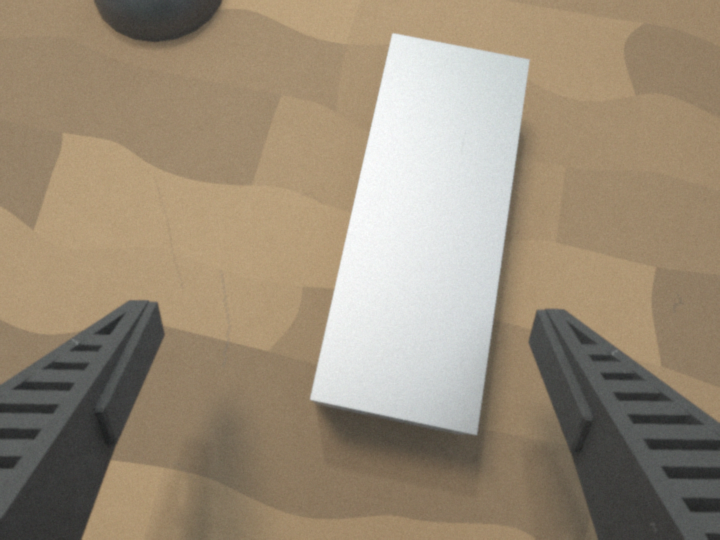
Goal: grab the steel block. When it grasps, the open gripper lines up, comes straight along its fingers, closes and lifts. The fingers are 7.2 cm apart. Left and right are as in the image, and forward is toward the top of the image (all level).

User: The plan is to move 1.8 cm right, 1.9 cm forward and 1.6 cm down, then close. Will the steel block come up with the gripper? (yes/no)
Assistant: yes
